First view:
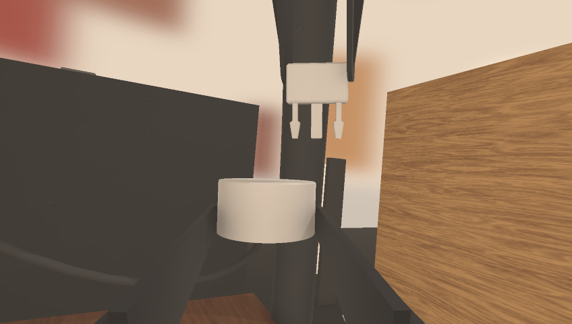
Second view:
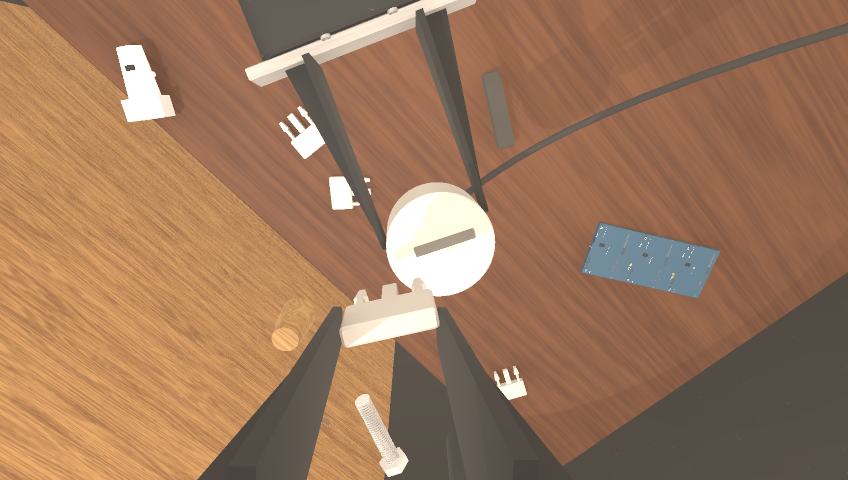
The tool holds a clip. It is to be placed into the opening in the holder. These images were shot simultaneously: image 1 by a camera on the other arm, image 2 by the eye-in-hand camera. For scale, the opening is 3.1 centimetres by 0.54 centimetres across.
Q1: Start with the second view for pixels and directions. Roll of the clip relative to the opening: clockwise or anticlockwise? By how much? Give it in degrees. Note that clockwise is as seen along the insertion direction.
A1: clockwise, 7°
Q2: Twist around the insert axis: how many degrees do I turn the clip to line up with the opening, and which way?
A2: 7°, counterclockwise
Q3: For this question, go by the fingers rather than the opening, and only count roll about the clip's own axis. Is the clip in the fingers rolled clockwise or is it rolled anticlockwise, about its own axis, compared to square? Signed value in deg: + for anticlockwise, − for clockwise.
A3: 13
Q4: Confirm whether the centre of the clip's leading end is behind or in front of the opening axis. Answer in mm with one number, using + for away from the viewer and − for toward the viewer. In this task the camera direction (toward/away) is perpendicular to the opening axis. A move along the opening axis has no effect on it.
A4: 9.0
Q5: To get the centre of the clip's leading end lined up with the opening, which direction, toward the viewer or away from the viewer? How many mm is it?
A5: toward, 9.0 mm
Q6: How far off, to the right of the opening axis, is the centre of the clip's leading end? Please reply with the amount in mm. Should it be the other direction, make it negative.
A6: -28.1
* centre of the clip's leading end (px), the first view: (316, 138)
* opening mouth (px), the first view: (263, 180)
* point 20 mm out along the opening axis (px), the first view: (264, 144)
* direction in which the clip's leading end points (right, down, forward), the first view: [-0.01, 1.00, 0.06]
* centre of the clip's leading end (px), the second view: (390, 289)
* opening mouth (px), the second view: (444, 242)
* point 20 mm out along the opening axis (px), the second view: (450, 256)
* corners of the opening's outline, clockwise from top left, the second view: (412, 247), (473, 227), (476, 237), (416, 257)
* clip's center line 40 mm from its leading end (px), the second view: (389, 326)
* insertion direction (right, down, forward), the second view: [-0.07, -0.29, 0.95]
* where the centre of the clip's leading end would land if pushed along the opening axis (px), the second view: (390, 268)
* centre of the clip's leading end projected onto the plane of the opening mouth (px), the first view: (315, 181)
